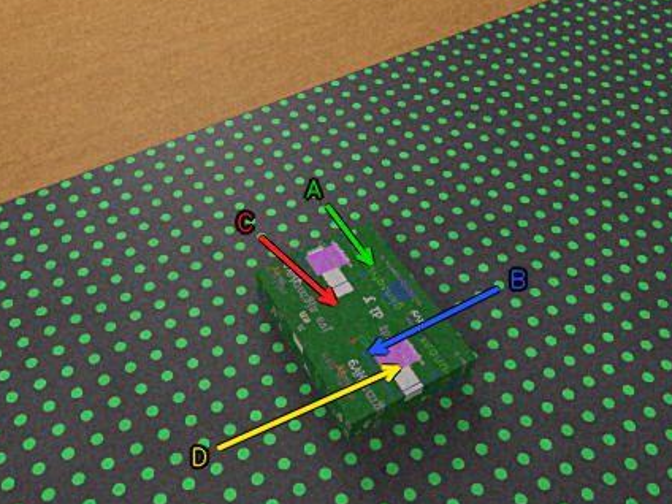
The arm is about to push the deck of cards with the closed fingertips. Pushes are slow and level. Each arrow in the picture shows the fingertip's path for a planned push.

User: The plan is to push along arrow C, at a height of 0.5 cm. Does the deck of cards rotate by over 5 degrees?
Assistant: No.
